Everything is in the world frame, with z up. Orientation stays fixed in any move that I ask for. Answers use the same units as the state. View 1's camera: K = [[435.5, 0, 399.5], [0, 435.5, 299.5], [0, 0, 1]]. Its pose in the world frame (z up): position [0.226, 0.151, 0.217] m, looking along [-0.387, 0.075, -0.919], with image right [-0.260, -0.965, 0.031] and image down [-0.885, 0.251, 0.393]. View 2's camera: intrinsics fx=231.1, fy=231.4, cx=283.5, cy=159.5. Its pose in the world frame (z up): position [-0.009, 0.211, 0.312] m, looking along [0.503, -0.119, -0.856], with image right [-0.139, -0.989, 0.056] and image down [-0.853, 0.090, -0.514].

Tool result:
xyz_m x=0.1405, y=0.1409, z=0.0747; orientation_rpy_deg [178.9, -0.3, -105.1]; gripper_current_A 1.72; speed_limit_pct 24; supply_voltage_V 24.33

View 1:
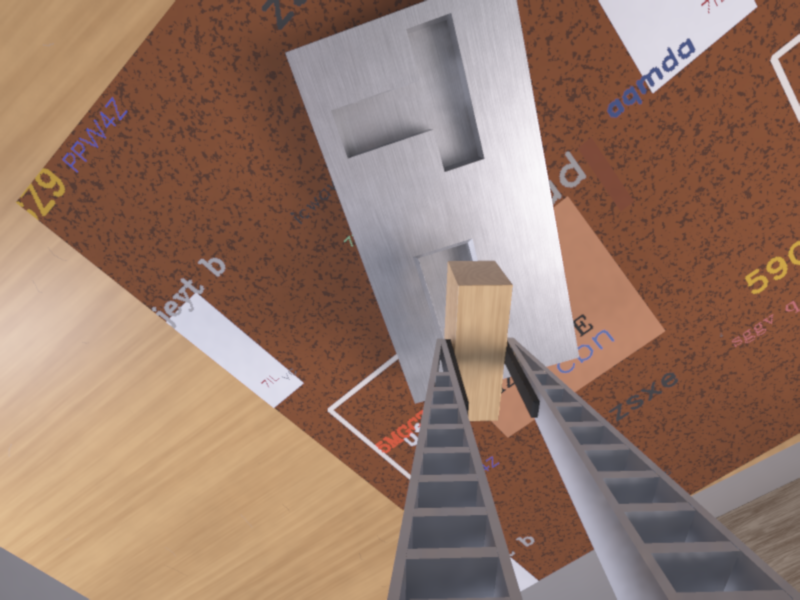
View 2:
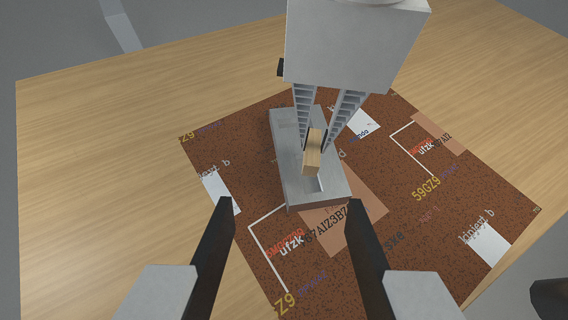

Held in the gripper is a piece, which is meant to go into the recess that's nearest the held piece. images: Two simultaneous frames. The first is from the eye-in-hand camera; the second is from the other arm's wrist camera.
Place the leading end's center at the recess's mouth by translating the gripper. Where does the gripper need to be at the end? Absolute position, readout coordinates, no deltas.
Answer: x=0.1341, y=0.1405, z=0.0470
